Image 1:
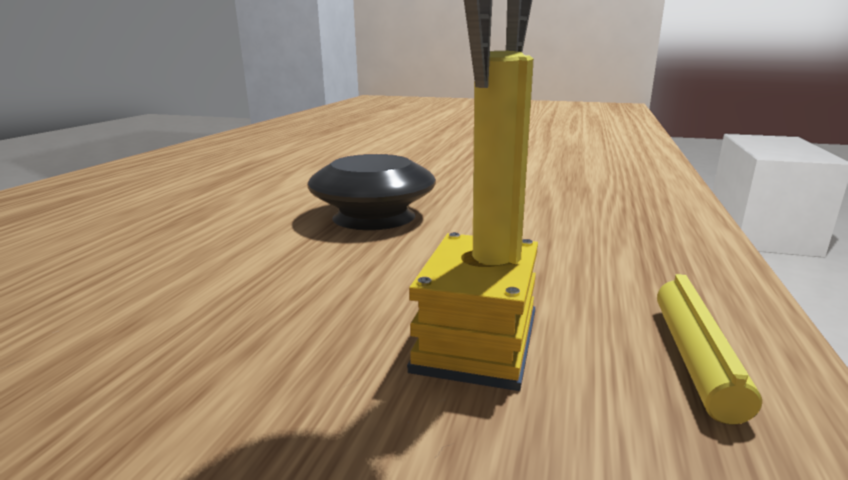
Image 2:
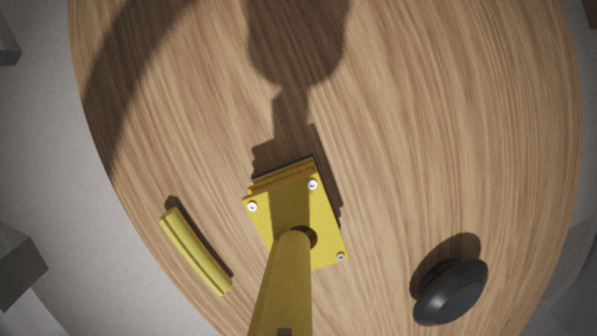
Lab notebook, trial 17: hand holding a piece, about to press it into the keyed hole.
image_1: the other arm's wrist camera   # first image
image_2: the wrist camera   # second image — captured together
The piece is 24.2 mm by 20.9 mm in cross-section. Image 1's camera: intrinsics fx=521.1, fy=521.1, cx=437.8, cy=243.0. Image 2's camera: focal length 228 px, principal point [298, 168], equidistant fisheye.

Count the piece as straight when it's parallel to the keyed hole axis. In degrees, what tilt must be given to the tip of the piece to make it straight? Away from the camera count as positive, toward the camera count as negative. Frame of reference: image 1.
-6.6°
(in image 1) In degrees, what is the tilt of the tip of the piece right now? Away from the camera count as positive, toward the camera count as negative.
+6.6°
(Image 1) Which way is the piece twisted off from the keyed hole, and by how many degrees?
Clockwise, 21.0°
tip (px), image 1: [493, 256]
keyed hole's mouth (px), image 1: [483, 257]
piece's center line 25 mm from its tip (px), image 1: [495, 210]
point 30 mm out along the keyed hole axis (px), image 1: [485, 199]
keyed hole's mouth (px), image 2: [301, 239]
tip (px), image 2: [294, 243]
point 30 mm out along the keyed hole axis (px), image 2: [302, 269]
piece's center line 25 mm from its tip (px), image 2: [292, 264]
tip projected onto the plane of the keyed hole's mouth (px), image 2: [294, 242]
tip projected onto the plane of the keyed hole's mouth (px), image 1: [493, 258]
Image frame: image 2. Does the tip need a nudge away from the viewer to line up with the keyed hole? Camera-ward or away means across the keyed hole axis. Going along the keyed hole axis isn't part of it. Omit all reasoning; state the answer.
no
